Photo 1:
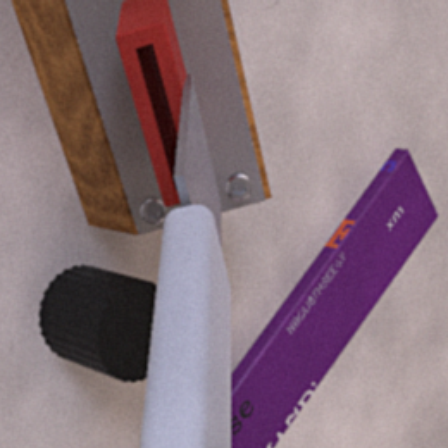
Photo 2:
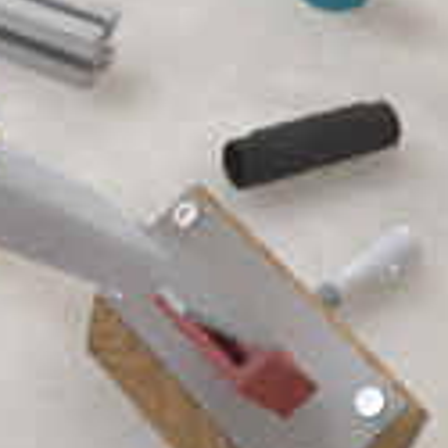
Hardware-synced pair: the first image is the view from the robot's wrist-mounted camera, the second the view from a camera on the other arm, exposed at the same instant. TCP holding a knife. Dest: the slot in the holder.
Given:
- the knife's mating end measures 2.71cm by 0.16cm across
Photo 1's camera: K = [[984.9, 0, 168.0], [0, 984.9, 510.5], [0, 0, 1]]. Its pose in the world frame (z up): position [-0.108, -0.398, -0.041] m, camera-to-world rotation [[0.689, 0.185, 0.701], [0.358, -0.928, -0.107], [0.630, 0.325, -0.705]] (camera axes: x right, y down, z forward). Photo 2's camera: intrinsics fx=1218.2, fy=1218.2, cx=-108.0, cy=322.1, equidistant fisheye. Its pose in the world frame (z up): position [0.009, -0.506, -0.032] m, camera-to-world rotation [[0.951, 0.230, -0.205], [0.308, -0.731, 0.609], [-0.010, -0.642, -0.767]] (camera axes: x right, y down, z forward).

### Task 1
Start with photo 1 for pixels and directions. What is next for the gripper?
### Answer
Swing the knife's rear end 3° to the right and 4° toward the viewer, pivoting on its tip. Move the knife 8 mm to the left and 3 mm toward the viewer. Then push it straight in.
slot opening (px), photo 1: [164, 119]
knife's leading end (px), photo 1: [204, 138]
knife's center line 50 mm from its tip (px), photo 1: [198, 256]
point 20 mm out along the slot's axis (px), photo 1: [164, 152]
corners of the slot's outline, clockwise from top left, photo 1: [135, 48], [152, 43], [191, 185], [175, 190]
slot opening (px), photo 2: [197, 312]
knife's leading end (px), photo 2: [235, 301]
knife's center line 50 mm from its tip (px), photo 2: [124, 249]
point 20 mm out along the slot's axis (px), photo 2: [157, 286]
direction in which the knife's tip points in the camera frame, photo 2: [0.58, 0.14, 0.80]
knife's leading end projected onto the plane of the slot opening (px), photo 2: [239, 304]
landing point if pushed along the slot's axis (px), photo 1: [203, 135]
